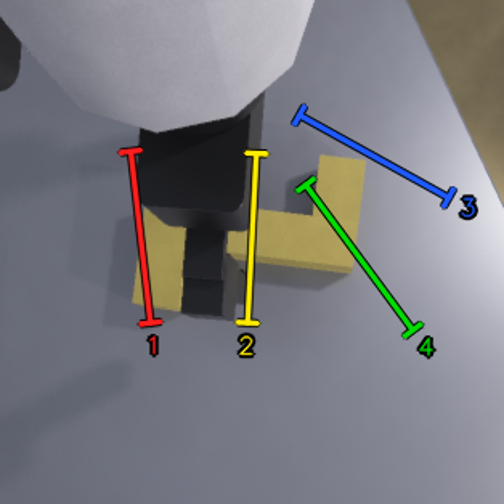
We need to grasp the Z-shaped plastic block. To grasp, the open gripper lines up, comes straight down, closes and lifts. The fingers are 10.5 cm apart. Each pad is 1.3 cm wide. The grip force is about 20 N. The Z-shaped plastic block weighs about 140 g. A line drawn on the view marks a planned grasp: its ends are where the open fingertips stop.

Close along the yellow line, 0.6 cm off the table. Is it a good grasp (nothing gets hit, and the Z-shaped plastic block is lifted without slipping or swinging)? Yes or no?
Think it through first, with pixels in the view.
Open fingertips: [247, 322] and [256, 153]
Way in: clear.
The fingers overlap it by 2.3 cm from their tips.
Width at the pads: 2.7 cm
Once gripped, the pads press on it head-on.
Weight: about 140 g
Center of mass: [252, 235], 0.1 cm horizontally from the middle of where it's gripped
The pads can hold that.
Answer: Yes
